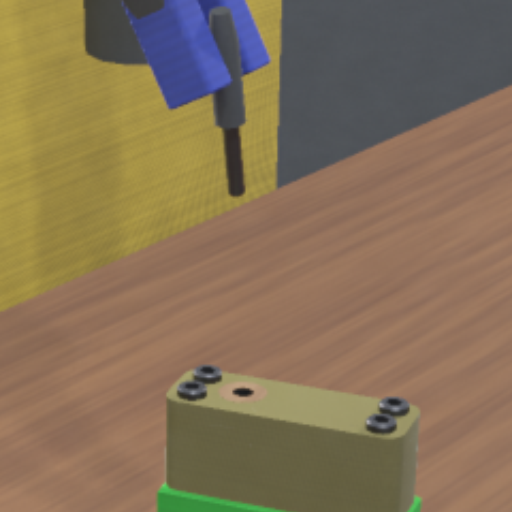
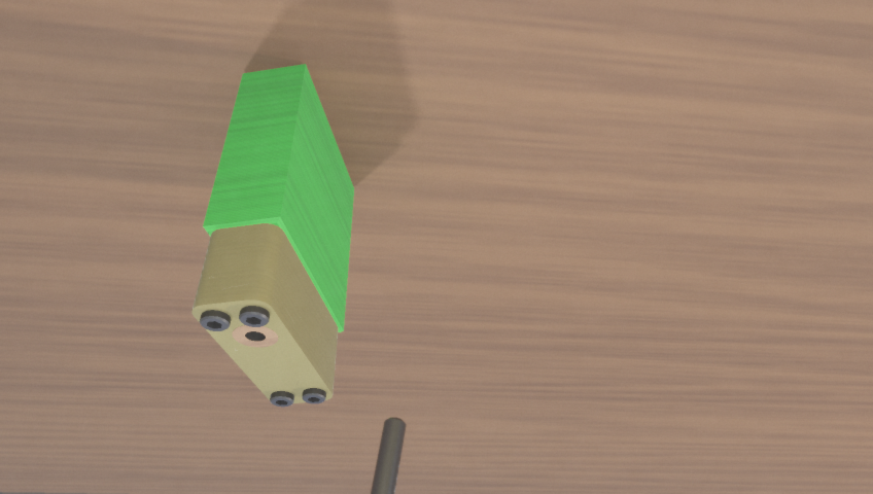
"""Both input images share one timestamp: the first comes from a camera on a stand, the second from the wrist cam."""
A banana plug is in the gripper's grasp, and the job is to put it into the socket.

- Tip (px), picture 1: (236, 194)
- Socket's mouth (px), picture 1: (243, 392)
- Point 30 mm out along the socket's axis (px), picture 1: (246, 263)
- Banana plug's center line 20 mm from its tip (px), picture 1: (229, 113)
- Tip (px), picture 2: (395, 420)
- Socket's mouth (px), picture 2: (255, 336)
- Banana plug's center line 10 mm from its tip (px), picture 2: (385, 475)
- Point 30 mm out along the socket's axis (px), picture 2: (233, 463)
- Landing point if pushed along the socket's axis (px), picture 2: (398, 280)
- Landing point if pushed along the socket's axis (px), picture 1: (234, 318)
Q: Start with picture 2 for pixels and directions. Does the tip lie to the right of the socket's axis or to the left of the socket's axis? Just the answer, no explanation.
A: Right
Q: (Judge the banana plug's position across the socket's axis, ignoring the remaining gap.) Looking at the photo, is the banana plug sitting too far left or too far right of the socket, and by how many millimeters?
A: Too far right, 29.8 mm
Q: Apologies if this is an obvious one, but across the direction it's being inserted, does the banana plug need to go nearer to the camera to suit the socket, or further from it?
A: further
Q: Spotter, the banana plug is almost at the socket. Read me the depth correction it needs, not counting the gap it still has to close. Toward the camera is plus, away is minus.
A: -28.4 mm
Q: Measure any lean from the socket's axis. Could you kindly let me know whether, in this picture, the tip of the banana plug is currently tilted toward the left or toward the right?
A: The tip is tilted toward the right.
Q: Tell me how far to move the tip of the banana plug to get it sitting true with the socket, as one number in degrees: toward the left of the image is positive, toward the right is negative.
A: 9°
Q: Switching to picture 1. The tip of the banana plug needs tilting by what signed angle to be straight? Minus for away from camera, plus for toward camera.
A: +7°
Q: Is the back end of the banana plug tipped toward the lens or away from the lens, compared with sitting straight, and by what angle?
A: Toward the lens, 7°
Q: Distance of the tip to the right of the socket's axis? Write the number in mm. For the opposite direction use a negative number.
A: -2.4
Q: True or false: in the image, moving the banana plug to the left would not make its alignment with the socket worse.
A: False
